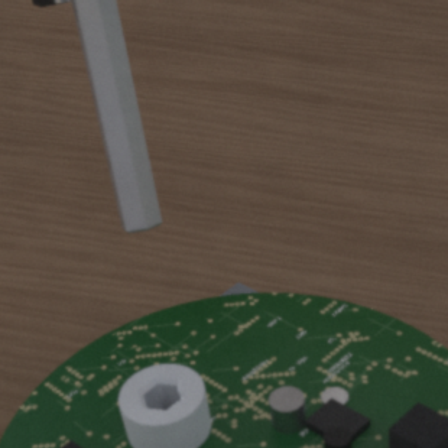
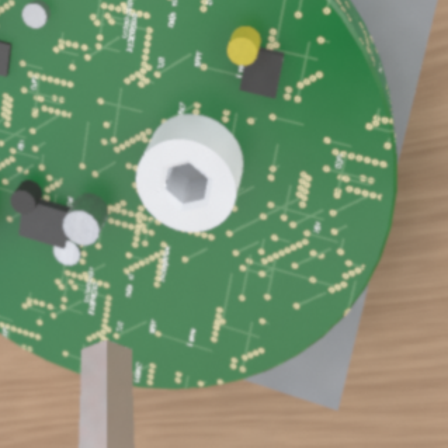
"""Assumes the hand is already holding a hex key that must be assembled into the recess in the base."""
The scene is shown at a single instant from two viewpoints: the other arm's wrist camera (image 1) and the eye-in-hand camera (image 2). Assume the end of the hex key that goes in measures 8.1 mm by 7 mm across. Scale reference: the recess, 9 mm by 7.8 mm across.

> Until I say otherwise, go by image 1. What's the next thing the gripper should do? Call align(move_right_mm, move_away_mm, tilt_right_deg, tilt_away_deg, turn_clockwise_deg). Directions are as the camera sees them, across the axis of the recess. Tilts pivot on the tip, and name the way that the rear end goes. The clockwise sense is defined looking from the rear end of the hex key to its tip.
align(-3.7, 0.6, 0, -22, 6)
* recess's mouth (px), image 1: [161, 393]
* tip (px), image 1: [142, 227]
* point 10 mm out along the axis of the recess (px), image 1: [153, 359]
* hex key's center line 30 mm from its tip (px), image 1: [107, 64]
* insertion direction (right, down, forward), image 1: [0.17, 0.74, 0.64]
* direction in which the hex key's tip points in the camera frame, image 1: [0.21, 0.93, 0.32]
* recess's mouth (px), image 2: [185, 186]
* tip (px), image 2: [106, 355]
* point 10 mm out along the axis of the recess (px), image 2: [174, 215]
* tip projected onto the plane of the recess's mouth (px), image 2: [169, 194]
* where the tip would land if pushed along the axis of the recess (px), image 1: [178, 391]
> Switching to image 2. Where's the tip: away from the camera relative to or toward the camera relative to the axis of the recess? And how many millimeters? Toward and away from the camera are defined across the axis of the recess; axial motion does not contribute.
away, 3 mm
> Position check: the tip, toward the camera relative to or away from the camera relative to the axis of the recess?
away
